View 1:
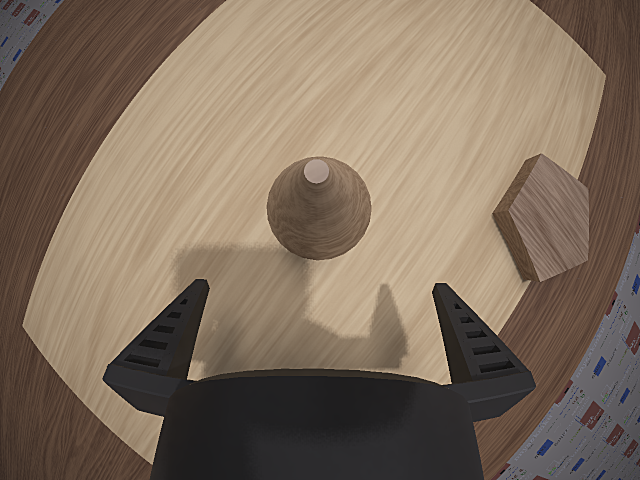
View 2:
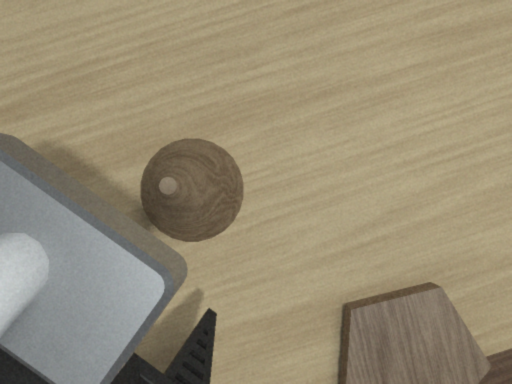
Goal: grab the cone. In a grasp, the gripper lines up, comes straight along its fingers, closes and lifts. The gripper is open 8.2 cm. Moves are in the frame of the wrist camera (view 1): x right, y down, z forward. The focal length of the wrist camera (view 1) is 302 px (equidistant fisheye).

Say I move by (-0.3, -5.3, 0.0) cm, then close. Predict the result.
It's held firmly, and lifts cleanly.
